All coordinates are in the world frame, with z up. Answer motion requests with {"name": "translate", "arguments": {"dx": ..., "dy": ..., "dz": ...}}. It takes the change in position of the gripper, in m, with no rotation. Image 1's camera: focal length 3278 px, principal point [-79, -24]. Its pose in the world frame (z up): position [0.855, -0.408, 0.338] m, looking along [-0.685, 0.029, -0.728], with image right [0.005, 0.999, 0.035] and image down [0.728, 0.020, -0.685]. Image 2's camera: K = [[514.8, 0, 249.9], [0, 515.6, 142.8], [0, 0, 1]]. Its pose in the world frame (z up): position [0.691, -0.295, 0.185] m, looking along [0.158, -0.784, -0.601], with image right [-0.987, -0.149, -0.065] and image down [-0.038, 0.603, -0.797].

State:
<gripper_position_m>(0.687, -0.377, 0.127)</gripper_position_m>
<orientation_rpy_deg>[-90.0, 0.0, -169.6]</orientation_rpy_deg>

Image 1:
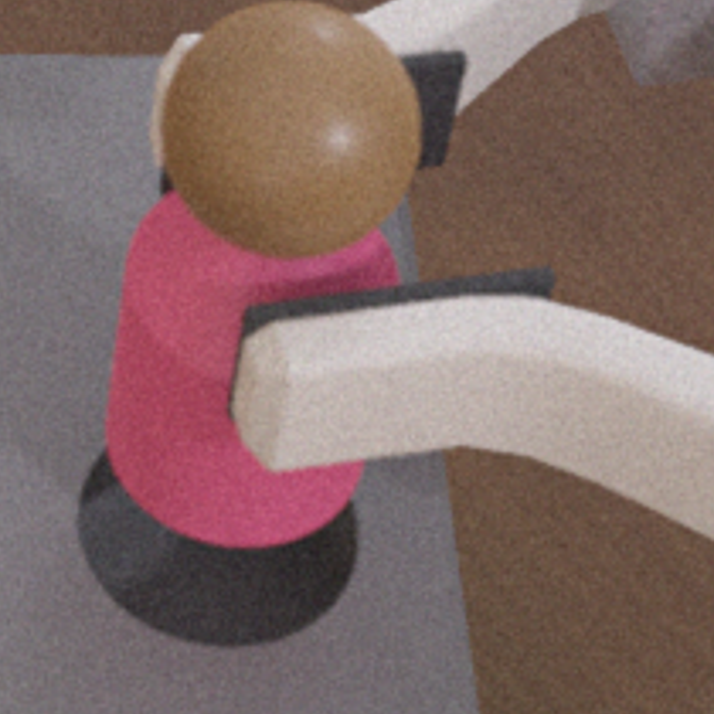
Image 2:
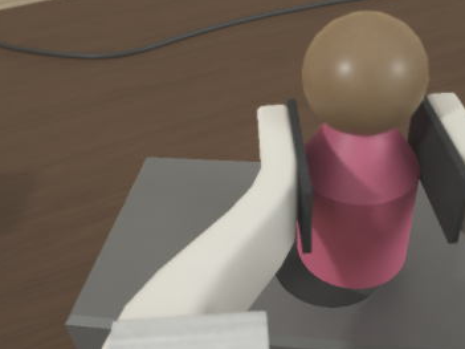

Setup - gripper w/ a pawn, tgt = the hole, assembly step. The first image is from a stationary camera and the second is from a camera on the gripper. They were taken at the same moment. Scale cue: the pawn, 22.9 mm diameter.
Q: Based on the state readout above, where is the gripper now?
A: (0.687, -0.377, 0.127)
